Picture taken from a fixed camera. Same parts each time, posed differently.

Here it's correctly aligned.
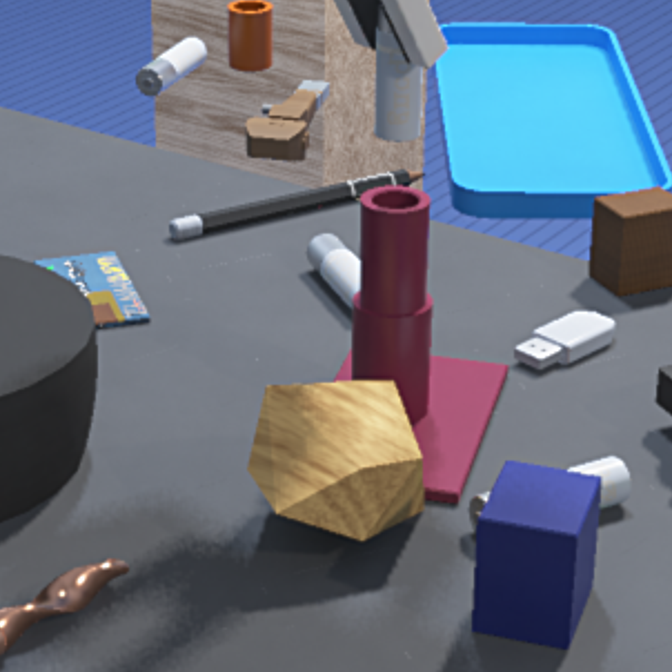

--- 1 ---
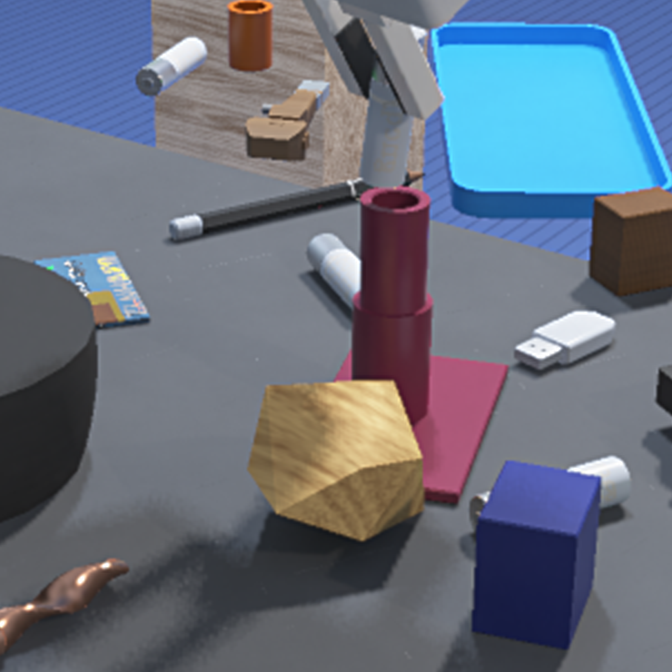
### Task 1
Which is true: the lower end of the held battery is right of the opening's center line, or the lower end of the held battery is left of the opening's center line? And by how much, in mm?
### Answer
left, 4.5 mm

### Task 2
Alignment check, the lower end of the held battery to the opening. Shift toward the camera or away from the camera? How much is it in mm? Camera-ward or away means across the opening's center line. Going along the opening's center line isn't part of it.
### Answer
away, 4.2 mm
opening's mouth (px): [395, 199]
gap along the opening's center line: 8.6 mm

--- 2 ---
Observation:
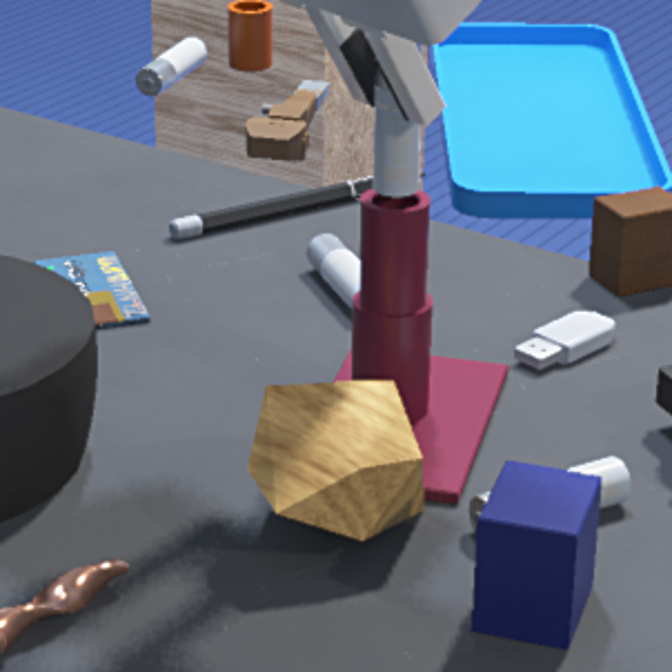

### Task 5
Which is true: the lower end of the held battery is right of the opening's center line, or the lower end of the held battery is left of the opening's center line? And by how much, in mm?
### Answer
0.0 mm

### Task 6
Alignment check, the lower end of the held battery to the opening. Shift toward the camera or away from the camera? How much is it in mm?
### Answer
toward, 0.4 mm
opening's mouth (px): [395, 199]
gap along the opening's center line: 3.2 mm

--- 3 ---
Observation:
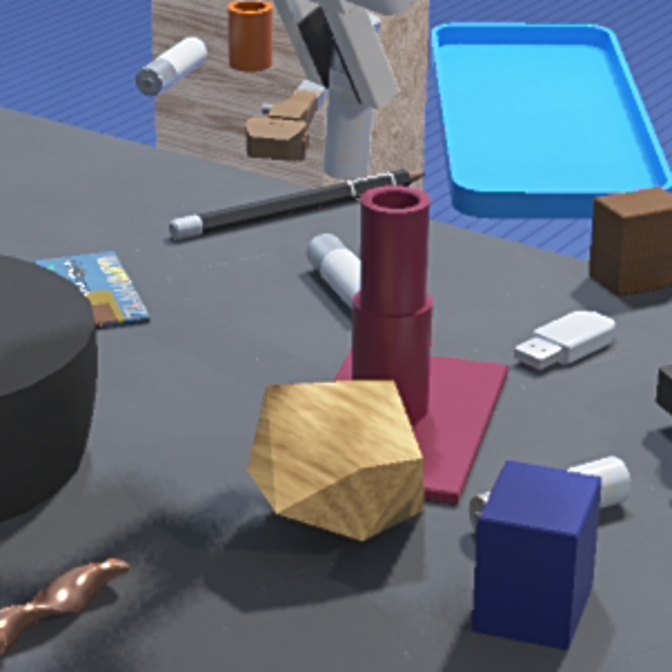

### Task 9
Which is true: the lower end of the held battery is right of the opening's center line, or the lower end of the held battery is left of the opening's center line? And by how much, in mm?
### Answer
left, 15.8 mm

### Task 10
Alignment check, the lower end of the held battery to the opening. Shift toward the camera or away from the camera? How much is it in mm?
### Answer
toward, 4.0 mm
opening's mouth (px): [395, 199]
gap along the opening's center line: 7.1 mm

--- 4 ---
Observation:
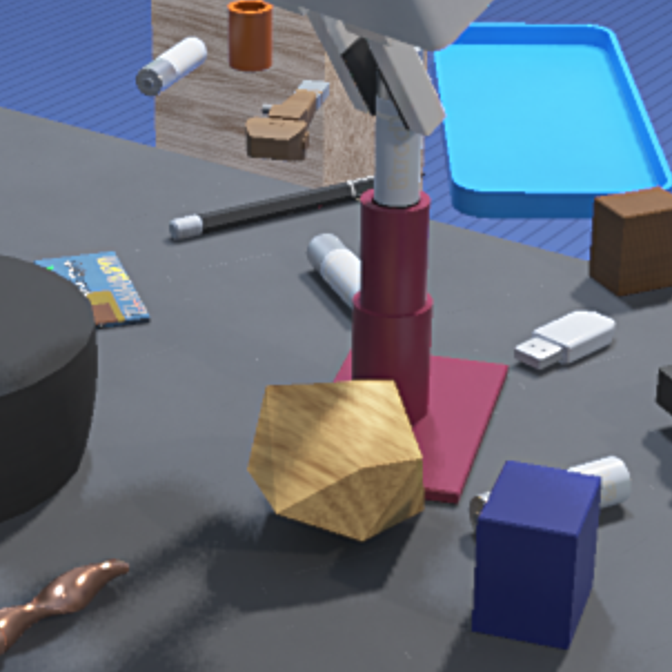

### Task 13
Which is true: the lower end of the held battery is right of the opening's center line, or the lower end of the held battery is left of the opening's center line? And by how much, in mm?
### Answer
right, 0.3 mm

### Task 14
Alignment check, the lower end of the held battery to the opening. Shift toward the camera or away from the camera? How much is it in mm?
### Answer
away, 0.3 mm
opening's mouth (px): [395, 199]
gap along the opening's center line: 0.3 mm

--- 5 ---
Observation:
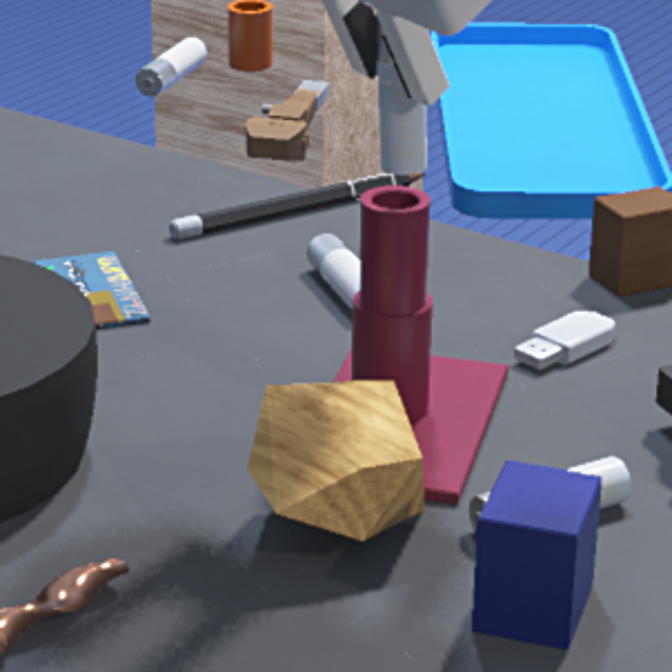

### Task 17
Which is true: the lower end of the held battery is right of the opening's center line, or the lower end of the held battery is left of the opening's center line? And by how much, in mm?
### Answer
right, 2.4 mm

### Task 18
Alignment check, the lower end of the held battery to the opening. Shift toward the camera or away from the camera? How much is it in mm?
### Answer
away, 7.2 mm
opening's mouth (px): [395, 199]
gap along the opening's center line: 13.1 mm

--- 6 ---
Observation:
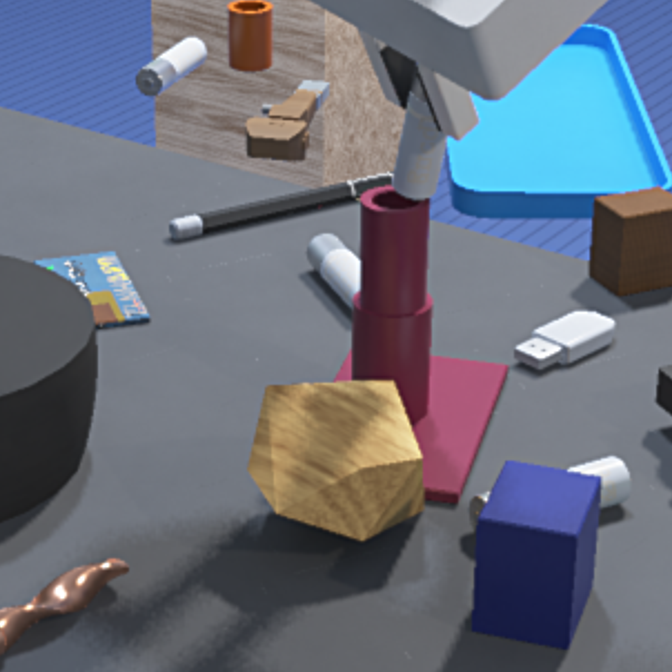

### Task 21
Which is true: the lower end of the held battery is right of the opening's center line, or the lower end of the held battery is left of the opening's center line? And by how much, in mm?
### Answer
right, 5.5 mm

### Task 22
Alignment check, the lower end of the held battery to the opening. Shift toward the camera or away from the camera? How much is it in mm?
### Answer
toward, 3.9 mm
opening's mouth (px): [395, 199]
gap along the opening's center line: 2.5 mm

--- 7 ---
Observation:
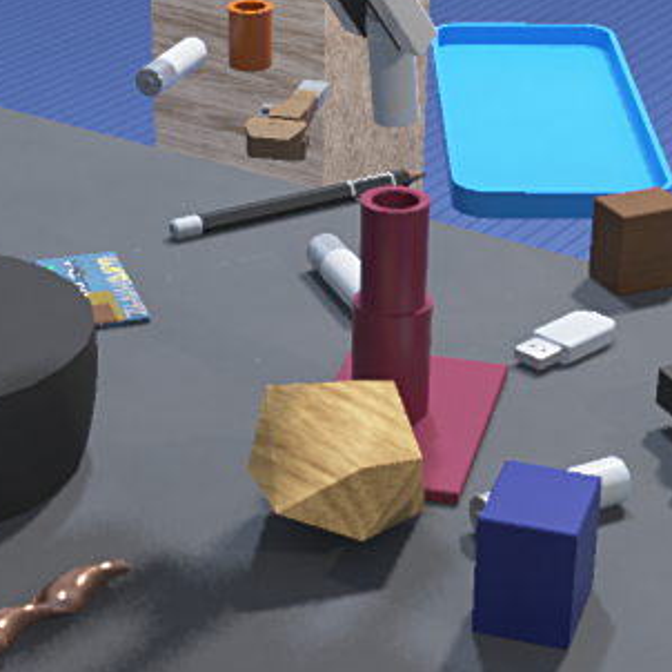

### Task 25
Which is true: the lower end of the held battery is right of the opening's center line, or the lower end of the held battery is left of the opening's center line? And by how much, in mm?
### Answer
left, 0.4 mm

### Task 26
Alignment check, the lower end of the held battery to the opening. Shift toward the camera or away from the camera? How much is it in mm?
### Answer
toward, 0.2 mm
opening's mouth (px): [395, 199]
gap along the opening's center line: 26.5 mm
